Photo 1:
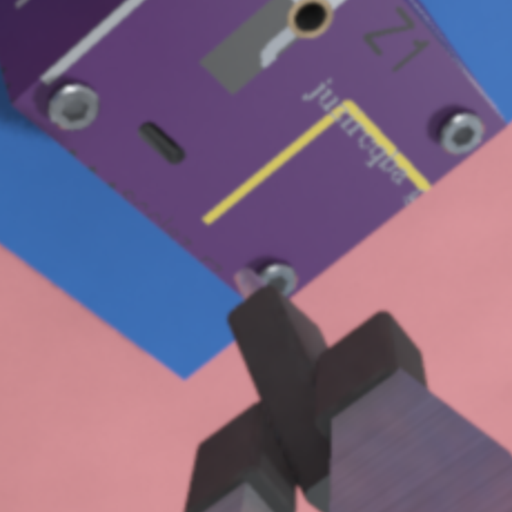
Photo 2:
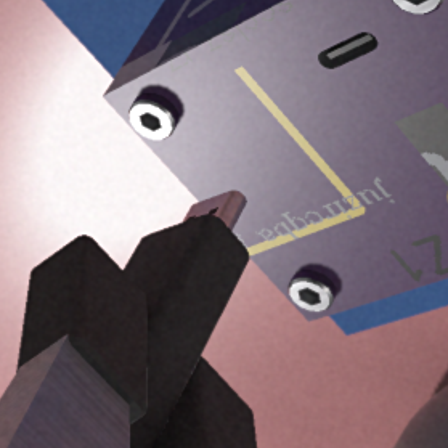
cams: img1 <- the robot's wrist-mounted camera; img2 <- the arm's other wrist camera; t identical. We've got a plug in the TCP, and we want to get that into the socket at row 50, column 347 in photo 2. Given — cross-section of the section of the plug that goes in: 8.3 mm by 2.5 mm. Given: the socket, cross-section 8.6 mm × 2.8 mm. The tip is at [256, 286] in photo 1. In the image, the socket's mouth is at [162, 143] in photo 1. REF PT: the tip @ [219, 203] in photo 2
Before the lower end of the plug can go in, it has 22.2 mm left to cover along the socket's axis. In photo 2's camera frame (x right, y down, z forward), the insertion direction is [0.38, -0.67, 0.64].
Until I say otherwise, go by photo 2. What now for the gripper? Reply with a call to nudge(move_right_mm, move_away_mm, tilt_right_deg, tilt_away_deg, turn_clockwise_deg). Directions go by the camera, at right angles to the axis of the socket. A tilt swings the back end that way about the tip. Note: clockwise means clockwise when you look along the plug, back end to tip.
nudge(5.2, -9.5, 1, -1, -2)

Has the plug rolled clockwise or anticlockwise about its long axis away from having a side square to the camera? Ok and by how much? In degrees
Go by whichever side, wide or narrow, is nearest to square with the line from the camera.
30° clockwise
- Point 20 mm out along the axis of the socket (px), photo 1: [198, 232]
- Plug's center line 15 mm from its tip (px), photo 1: [291, 364]
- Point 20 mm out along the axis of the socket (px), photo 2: [293, 160]
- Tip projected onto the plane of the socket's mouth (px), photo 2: [281, 83]
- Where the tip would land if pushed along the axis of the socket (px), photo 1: [213, 187]

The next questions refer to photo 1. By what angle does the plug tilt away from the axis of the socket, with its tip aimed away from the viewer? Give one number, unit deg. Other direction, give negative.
-1

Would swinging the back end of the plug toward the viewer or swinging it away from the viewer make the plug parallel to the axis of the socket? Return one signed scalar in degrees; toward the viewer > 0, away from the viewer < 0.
1
